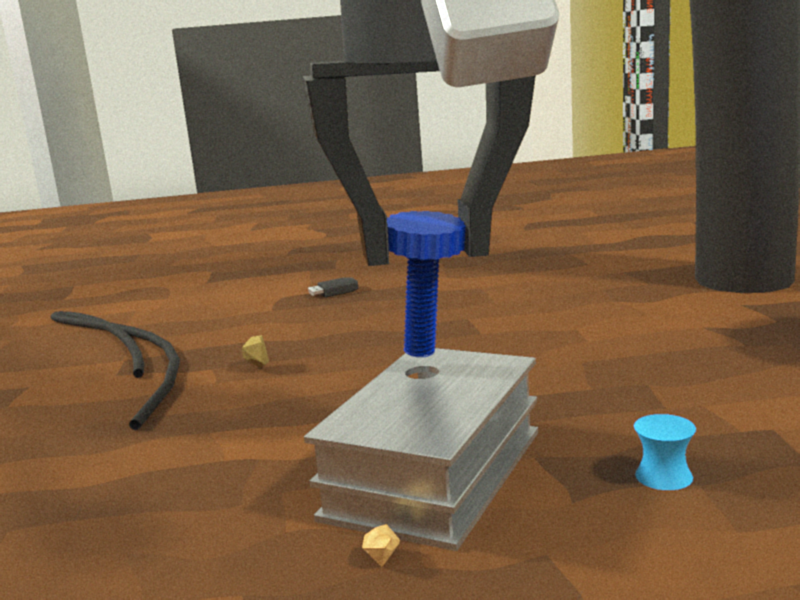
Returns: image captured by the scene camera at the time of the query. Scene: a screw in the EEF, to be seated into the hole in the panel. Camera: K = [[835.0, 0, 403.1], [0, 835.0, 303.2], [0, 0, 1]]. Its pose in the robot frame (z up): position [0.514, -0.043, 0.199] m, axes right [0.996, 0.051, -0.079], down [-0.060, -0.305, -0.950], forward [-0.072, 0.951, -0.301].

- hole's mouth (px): (422, 372)
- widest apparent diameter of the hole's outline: 35 px
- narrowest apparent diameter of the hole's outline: 13 px
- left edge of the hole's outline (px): (404, 373)
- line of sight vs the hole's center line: 67.7°
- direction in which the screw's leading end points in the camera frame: [-0.03, 0.92, 0.38]
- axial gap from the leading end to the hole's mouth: 9.2 mm
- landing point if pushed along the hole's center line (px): (420, 368)
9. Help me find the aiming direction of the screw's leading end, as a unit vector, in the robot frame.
[-0.11, 0.08, -0.99]
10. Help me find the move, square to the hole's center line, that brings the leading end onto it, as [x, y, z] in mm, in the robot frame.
[0.8, -5.3, 0.0]
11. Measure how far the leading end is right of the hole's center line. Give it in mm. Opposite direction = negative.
-0.5
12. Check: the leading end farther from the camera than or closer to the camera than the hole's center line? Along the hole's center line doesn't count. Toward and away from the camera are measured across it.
farther
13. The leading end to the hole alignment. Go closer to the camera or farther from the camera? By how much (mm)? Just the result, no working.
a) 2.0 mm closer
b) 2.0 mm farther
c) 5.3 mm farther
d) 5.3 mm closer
d
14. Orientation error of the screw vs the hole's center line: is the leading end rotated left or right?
left
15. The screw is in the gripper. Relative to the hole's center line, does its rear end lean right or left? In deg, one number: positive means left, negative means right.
-6.2
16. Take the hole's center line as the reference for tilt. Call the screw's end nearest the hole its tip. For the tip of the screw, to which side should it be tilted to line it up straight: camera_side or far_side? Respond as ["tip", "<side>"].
["tip", "camera_side"]
